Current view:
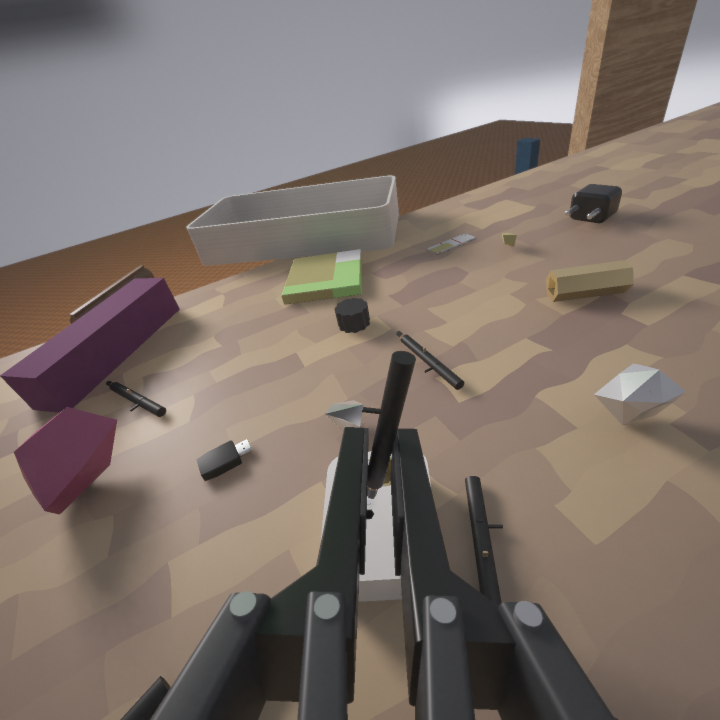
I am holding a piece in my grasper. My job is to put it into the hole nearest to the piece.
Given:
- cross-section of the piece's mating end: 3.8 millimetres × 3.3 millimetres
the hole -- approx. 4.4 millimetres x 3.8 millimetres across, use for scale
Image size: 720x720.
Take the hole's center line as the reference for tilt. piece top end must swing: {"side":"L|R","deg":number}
{"side":"L","deg":16}
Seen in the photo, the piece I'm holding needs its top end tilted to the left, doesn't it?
Yes
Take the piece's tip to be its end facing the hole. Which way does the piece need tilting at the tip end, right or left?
Right
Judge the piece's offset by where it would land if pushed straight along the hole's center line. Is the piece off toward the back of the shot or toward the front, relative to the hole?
Toward the back
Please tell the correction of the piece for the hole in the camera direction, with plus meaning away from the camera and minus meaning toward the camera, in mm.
-1 mm
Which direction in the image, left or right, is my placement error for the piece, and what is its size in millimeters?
Right, 3 mm
